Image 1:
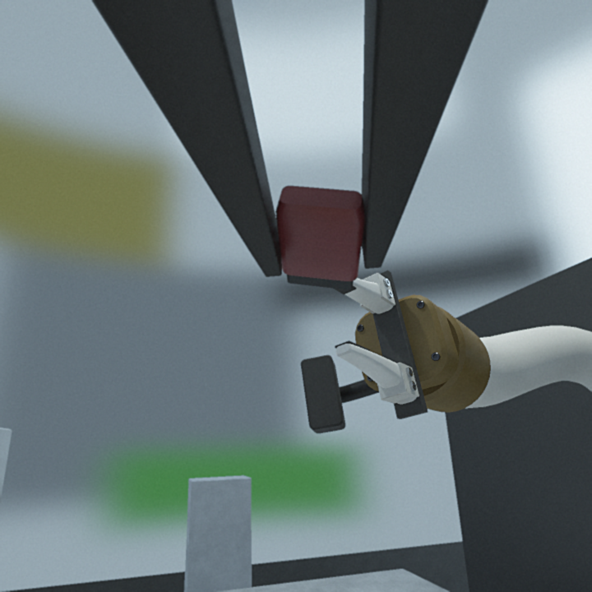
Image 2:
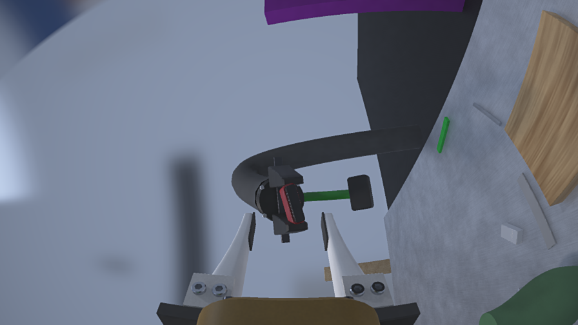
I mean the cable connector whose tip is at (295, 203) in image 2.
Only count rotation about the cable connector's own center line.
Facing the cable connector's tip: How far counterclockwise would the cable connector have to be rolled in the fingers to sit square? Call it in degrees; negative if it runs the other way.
-11
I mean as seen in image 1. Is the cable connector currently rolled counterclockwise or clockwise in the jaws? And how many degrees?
Clockwise, 11 degrees
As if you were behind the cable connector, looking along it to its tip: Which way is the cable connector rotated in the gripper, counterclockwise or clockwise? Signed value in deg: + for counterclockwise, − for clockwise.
-11
